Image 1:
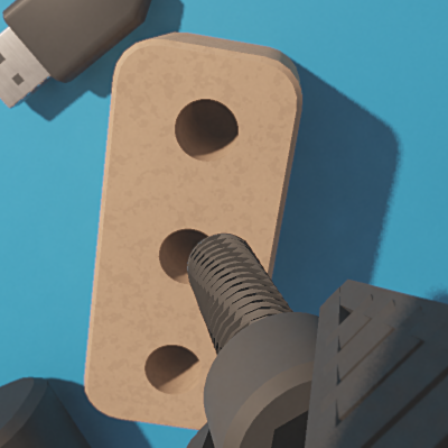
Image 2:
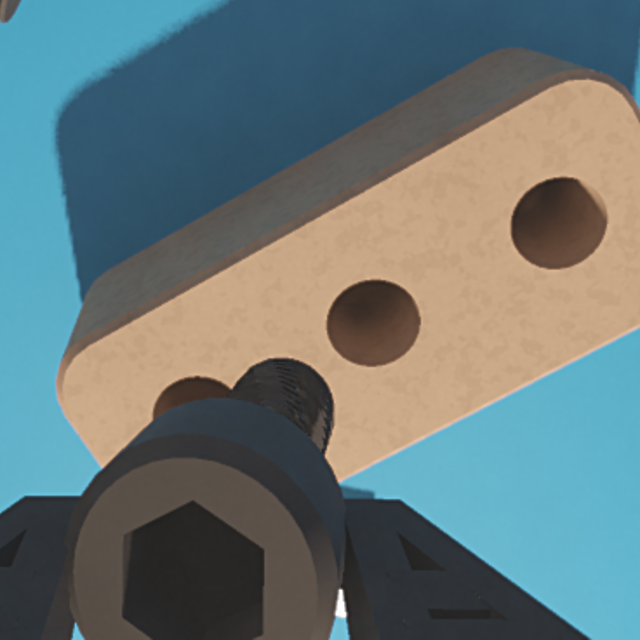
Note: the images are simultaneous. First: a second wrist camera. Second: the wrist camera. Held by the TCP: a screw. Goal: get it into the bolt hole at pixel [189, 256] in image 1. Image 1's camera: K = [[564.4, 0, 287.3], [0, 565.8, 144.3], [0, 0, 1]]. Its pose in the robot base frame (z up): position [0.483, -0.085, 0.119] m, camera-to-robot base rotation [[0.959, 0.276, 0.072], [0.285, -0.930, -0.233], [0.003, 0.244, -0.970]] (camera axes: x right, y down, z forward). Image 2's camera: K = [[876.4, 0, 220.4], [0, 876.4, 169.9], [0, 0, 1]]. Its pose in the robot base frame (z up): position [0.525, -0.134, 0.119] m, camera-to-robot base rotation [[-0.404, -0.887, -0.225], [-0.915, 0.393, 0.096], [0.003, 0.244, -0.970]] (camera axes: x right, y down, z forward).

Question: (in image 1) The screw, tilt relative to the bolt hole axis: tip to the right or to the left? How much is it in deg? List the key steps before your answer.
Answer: Tip at (220, 263)
30 mm back along its center line: (287, 396)
If it were straight, that would be at (183, 408)
The difference has a component of 96.4 px to the right
At about 10.5 px/mm, that's 96.4 / 10.5 = 9.2 mm
Its rear end leans asin(9.2 / 30) = 18° that way, so its tip points to the left
So: Left, 18°
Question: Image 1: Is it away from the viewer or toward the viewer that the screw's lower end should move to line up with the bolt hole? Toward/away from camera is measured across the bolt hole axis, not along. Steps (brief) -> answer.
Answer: Image 1: tip at (220, 263), bolt hole at (189, 256)
Image 2: tip at (284, 407), bolt hole at (373, 323)
Let g be the gap along the axis, d the offset away from image 1's camera, and s the offset to the right in image 1
s ≈ 5.1 mm
In image 1 it looks -0.6 mm out along the axis: 0.45 g + 0.89 d - 0.05 s = -0.6
In image 2 it looks -10.8 mm across the axis (right is positive): 1.0 d + 0.02 s = -10.8
Solving: g = 20.8 mm, d = -10.9 mm
So: Away
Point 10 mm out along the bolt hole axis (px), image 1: (179, 283)
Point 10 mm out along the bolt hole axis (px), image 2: (389, 362)
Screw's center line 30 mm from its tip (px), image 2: (218, 533)
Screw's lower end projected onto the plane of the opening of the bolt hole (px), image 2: (271, 318)
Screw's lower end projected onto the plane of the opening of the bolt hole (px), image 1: (233, 212)
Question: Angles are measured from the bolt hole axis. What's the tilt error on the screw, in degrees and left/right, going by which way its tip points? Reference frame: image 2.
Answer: 8° right
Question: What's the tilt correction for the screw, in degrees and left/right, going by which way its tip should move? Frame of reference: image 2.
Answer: 8° left
